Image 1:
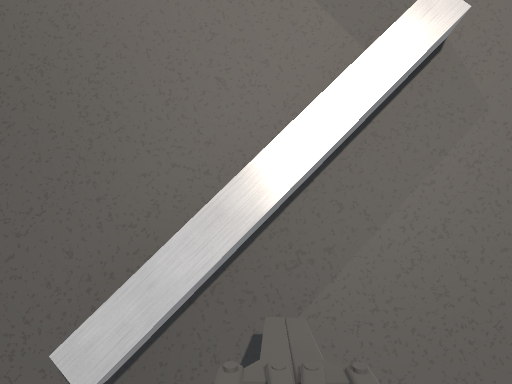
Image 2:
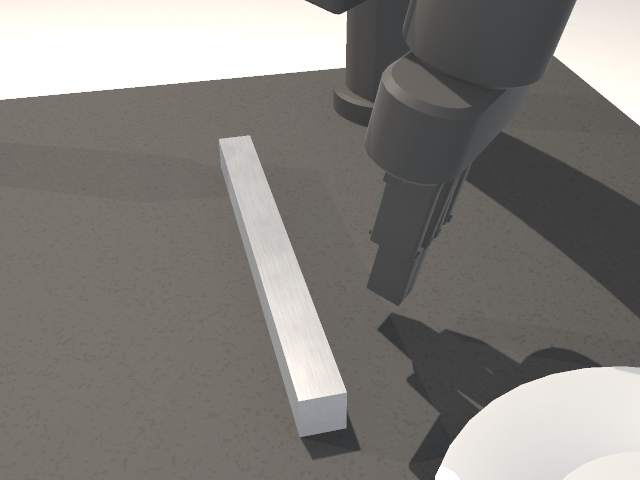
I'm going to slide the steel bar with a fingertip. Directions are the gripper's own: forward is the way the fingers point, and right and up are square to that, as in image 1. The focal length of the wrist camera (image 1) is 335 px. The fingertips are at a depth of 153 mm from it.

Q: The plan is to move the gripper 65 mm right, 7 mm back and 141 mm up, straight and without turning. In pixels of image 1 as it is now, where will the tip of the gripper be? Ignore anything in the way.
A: (436, 22)

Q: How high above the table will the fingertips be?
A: 59 mm

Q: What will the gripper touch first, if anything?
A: Nothing

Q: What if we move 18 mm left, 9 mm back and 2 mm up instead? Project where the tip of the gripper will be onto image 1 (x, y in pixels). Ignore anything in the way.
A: (243, 344)

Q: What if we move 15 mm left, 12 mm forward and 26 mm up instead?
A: (253, 276)

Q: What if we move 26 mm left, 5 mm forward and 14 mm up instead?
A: (230, 305)

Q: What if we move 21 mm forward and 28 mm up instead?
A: (282, 269)
